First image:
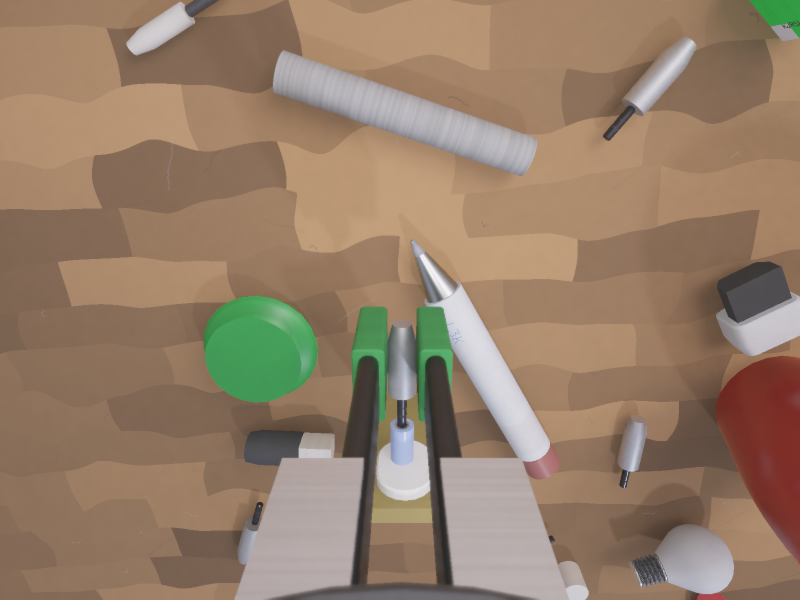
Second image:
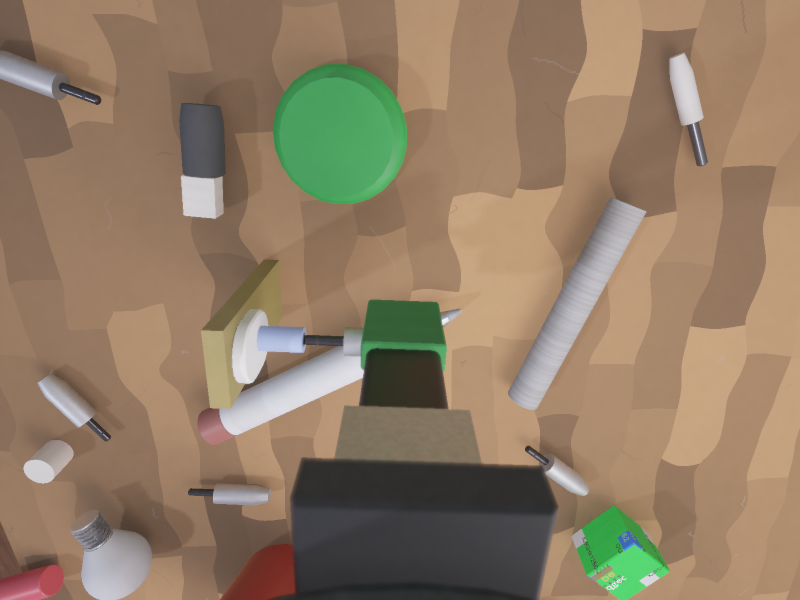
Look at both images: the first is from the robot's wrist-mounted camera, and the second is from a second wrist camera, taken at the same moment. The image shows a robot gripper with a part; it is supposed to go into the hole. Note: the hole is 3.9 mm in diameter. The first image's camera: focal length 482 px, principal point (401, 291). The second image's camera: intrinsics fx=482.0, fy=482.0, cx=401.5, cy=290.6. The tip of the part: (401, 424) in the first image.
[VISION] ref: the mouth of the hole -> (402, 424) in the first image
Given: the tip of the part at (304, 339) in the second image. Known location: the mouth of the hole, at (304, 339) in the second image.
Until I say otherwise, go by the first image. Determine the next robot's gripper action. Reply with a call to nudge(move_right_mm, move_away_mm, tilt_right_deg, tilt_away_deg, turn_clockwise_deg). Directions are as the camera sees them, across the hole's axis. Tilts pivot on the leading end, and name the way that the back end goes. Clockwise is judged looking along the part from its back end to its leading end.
nudge(0.0, 0.0, 0, 0, 0)
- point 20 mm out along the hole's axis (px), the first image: (402, 378)
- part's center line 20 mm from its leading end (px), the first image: (401, 377)
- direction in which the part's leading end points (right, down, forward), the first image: [0.00, 0.93, 0.36]
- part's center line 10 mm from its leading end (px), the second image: (333, 340)
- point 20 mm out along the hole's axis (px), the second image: (361, 342)
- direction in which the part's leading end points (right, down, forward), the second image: [-1.00, -0.04, -0.02]
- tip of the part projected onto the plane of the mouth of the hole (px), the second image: (304, 339)
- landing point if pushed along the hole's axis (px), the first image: (401, 424)
